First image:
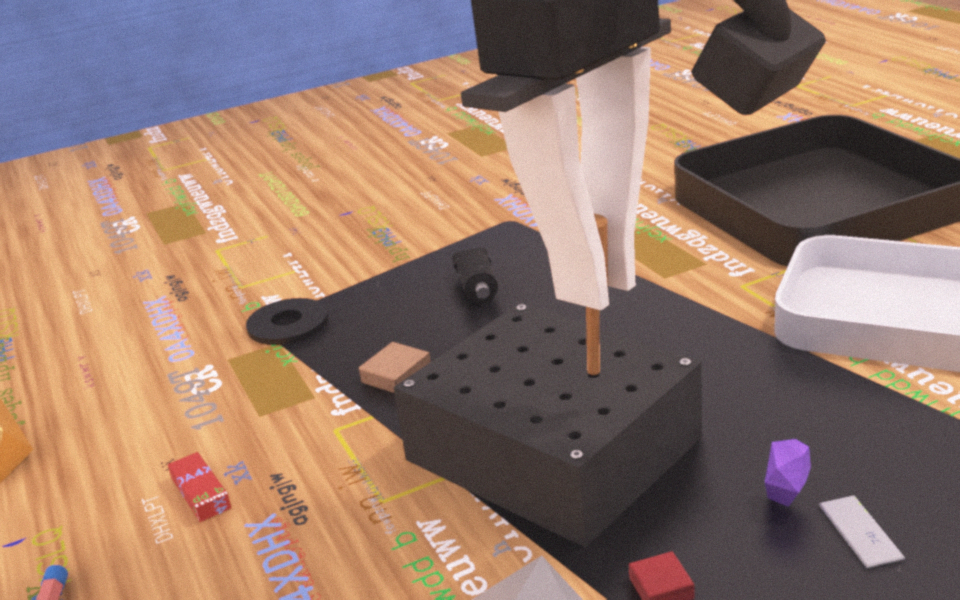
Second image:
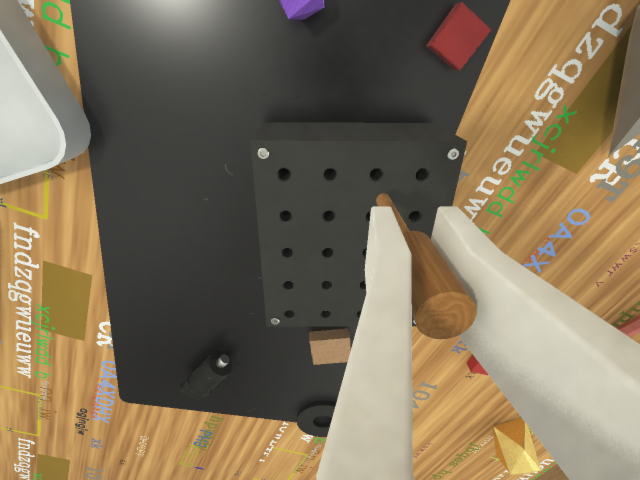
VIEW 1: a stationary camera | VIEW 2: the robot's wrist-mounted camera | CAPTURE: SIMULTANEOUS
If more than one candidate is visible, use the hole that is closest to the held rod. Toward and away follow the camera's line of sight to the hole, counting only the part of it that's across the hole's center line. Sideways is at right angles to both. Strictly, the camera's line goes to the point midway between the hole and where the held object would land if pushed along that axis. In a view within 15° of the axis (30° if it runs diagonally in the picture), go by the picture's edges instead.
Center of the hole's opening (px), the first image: x=603, y=410
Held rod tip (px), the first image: x=593, y=371
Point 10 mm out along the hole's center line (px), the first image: x=602, y=392
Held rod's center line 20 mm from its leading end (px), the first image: x=593, y=332
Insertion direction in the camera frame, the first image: [0.10, 0.87, 0.48]
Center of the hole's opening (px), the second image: x=376, y=174
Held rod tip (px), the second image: x=382, y=199
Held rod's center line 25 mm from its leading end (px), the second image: x=396, y=224
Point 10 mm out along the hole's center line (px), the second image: x=380, y=182
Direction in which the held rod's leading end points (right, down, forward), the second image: [0.00, -0.45, 0.89]
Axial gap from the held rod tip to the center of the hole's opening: 20 mm
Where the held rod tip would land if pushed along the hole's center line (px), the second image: x=375, y=183
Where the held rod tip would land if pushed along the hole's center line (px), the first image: x=595, y=407
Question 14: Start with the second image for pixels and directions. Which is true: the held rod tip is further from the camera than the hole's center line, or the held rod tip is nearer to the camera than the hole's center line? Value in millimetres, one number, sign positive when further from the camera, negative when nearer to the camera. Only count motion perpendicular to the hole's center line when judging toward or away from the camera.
4
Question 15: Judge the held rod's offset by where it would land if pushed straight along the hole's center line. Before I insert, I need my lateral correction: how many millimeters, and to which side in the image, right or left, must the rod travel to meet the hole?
2 mm, right
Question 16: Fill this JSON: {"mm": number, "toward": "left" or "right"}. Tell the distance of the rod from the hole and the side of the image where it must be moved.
{"mm": 2, "toward": "right"}
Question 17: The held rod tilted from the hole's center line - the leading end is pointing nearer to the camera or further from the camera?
Further
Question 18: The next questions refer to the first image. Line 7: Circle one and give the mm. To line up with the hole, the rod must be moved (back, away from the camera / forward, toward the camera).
Forward, toward the camera, 3 mm
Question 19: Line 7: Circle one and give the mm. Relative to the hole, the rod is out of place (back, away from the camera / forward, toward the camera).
Back, away from the camera, 3 mm
